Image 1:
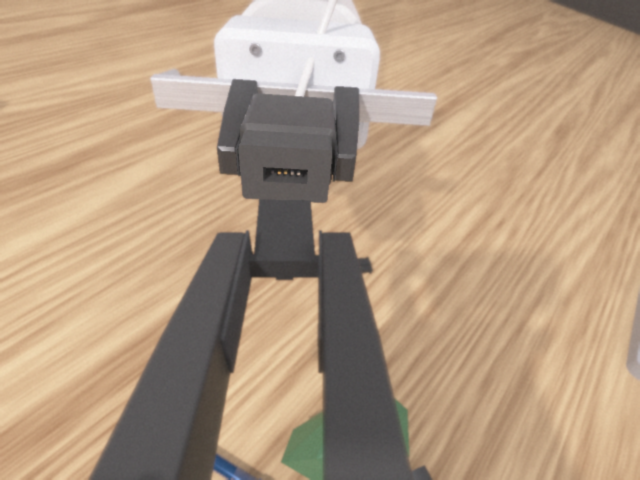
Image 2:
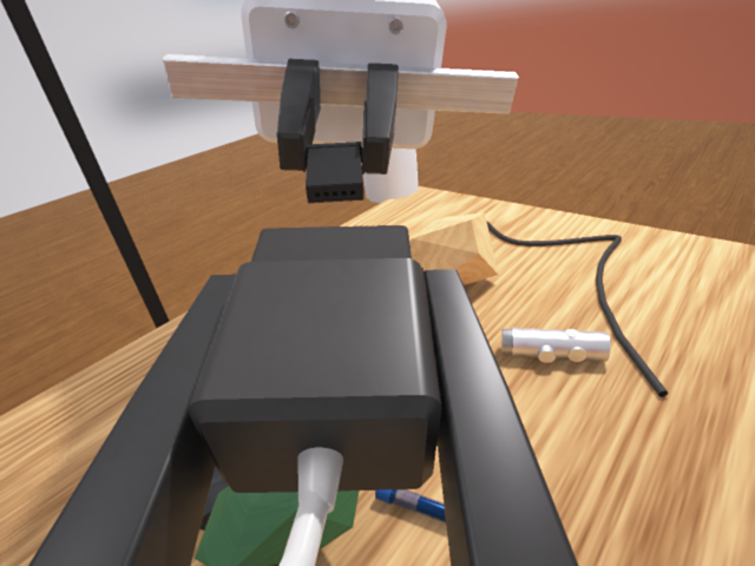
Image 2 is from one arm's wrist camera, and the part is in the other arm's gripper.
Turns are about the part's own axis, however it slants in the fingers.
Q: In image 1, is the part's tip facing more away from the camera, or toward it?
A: away
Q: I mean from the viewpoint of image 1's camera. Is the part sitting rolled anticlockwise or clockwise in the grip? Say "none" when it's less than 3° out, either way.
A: clockwise
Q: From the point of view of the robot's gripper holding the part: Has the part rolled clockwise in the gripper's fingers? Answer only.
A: yes
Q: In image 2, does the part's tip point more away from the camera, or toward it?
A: toward
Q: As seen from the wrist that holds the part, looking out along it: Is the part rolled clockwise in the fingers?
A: yes
